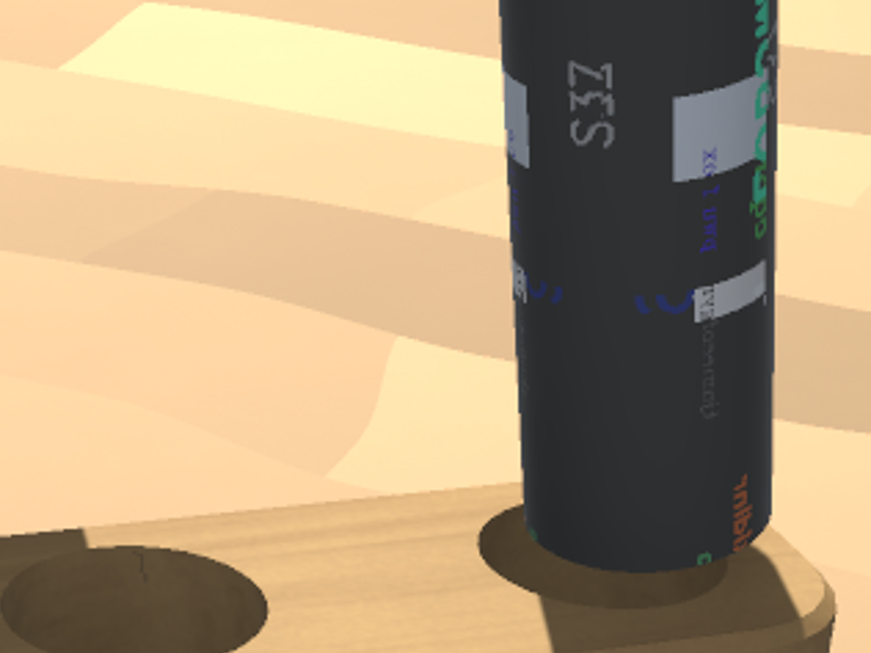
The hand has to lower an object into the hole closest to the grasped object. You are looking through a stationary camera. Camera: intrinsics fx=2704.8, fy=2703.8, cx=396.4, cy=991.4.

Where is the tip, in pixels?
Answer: (647,515)
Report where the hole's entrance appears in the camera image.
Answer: (602,551)
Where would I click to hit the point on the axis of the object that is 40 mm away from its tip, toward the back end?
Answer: (639,44)
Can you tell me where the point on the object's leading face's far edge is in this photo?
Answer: (652,459)
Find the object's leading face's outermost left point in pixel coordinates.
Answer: (524,516)
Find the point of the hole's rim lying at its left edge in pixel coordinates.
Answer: (478,537)
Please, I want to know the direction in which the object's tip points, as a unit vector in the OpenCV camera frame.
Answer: [0.07, 0.79, 0.61]
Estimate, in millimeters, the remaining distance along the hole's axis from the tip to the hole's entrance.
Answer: 3.2 mm
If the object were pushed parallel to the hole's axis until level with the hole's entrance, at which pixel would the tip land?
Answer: (643,549)
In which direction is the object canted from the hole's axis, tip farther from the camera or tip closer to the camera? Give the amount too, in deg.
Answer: Farther, 3.4°
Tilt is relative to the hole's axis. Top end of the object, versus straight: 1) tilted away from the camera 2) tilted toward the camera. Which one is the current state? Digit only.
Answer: 2
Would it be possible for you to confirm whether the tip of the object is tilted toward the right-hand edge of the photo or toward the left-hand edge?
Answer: It is tilted toward the right-hand edge.
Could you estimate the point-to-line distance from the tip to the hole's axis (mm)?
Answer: 3.6 mm
